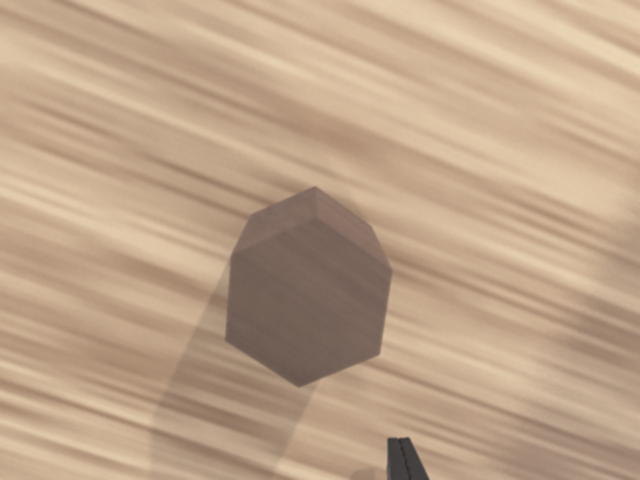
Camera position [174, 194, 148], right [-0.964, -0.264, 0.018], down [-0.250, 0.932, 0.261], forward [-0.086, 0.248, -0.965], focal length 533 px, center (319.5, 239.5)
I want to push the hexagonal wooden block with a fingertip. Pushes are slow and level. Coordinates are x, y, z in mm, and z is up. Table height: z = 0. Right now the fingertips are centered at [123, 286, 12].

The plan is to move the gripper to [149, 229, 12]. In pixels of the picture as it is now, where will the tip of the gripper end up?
[366, 252]

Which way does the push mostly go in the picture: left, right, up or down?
up

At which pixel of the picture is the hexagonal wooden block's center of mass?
[307, 276]

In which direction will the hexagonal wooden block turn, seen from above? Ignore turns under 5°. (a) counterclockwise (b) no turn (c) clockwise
a

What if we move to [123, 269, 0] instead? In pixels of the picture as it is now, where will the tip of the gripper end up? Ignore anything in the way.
[408, 382]

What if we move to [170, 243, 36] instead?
[271, 315]
